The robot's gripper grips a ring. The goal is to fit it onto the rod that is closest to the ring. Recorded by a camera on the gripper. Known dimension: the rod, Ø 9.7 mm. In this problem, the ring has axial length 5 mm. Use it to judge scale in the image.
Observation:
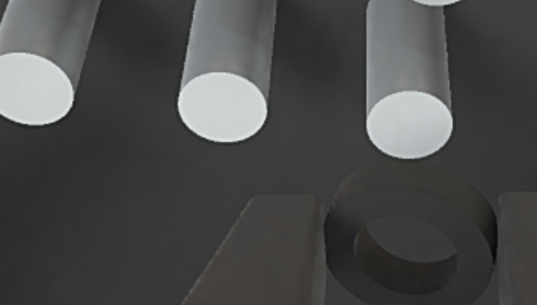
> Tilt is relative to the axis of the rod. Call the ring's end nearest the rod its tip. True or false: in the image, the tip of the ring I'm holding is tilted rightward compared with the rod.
True
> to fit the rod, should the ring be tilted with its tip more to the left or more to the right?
left
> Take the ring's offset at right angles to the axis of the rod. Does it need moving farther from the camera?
Yes.
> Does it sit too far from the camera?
No.
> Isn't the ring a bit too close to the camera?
Yes
